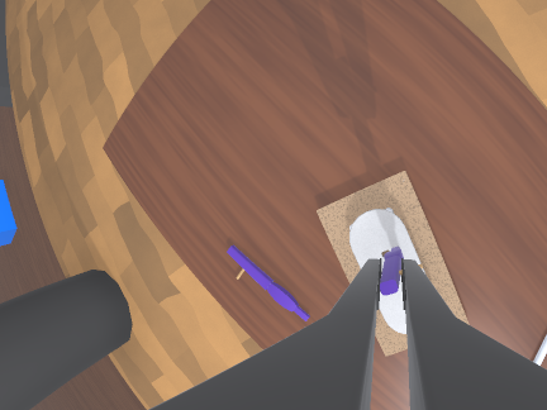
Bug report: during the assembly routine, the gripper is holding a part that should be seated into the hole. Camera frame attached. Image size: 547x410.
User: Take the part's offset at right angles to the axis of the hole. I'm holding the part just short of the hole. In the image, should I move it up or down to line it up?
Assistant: down
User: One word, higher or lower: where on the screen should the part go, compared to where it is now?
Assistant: lower
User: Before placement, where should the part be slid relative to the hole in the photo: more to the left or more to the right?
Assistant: It should be slid more to the left.
